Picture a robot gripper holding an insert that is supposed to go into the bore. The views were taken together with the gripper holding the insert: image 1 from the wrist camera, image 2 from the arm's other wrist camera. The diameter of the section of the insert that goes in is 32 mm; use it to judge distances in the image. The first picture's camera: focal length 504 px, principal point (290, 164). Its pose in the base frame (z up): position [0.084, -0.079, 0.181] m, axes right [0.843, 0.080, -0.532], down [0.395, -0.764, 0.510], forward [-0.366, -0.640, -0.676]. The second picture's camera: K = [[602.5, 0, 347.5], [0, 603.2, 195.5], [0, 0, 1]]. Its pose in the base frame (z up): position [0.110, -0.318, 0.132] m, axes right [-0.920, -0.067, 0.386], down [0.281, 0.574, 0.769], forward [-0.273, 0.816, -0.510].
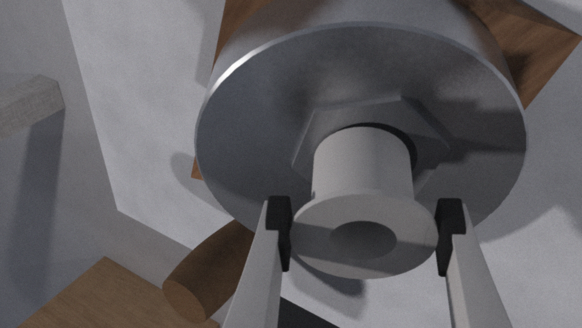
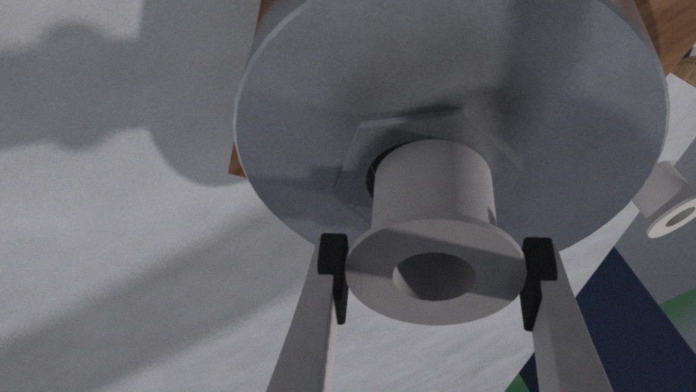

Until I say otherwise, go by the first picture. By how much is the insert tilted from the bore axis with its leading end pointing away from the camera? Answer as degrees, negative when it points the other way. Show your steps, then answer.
Leading end at (361, 161)
30 mm back along its center line: (362, 235)
If it were straight, that would be at (362, 234)
The difference has a component of 1.4 px further from the camera
At about 2.03 px/mm, that's 1.4 / 2.03 = 0.7 mm
Its rear end leans asin(0.7 / 30) = 1° that way, so its leading end points nearer to the camera
Answer: -1
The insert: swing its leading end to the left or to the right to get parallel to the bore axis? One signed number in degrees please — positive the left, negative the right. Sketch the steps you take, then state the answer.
Leading end at (361, 161)
30 mm back along its center line: (362, 235)
If it were straight, that would be at (362, 234)
The difference has a component of 0.2 px to the left
At about 3.41 px/mm, that's 0.2 / 3.41 = 0.1 mm
Its rear end leans asin(0.1 / 30) = 0° that way
Answer: 0
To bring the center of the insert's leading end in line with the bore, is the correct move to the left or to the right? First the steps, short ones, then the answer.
Leading end at (361, 161), bore at (367, 159)
Gap along the axis ≈ 0.5 mm
Pushed straight in, it lands at (361, 160)
Its miss has a component of 6.5 px to the left
Scale that way ≈ 3.0 px/mm
Offset = 6.5 / 3.0 = 2.2 mm
Answer: right
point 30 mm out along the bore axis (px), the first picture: (369, 231)
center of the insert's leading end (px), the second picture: (432, 182)
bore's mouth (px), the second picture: (424, 183)
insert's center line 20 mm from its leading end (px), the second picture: (433, 239)
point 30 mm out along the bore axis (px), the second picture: (424, 272)
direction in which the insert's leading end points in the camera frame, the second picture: [0.08, -0.73, 0.68]
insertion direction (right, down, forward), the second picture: [0.08, -0.74, 0.66]
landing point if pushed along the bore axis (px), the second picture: (432, 181)
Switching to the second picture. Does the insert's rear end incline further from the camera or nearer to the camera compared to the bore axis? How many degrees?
1 degree nearer
